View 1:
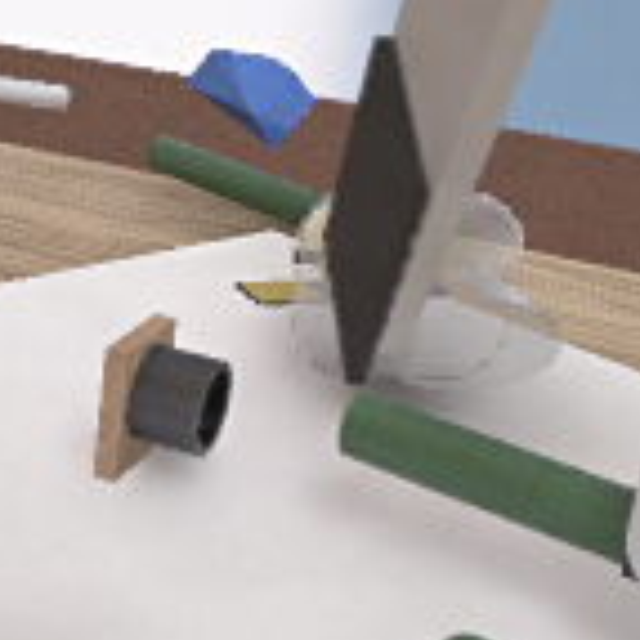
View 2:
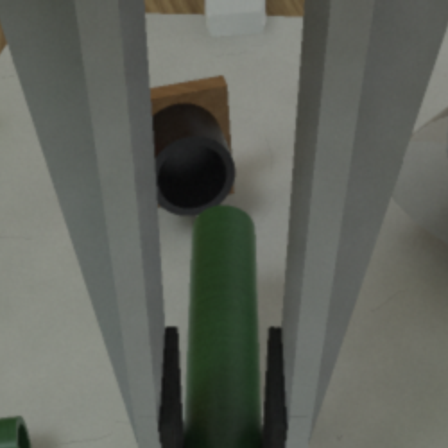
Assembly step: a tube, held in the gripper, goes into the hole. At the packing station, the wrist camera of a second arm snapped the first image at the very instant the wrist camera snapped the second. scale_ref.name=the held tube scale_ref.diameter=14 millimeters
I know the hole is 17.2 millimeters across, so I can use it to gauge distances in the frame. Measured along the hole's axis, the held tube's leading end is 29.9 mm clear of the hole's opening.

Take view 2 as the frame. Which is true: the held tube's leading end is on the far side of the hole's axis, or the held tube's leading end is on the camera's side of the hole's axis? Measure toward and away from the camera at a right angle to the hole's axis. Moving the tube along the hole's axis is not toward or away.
camera's side
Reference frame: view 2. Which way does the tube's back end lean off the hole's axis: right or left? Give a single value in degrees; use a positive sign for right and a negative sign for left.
-12
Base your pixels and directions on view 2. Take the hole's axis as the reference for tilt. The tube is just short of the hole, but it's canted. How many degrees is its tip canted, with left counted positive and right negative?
-12°
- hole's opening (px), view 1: (213, 409)
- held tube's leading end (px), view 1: (355, 423)
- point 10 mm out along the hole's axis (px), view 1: (257, 421)
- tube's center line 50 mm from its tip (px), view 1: (599, 516)
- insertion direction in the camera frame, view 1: [-0.87, -0.22, 0.43]
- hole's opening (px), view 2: (192, 177)
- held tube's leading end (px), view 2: (223, 232)
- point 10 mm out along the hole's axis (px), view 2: (200, 201)
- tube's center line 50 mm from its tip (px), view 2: (223, 401)
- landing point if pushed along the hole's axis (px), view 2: (197, 158)
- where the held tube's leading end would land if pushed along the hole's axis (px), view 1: (219, 386)
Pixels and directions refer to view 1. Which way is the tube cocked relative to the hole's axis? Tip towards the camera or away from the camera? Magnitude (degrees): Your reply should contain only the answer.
away, 11°
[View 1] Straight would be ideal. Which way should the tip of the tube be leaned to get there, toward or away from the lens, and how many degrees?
Toward the lens, 11°
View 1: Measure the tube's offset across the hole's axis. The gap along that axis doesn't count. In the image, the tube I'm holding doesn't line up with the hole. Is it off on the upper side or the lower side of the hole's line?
upper
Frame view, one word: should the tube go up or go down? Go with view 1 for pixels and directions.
down
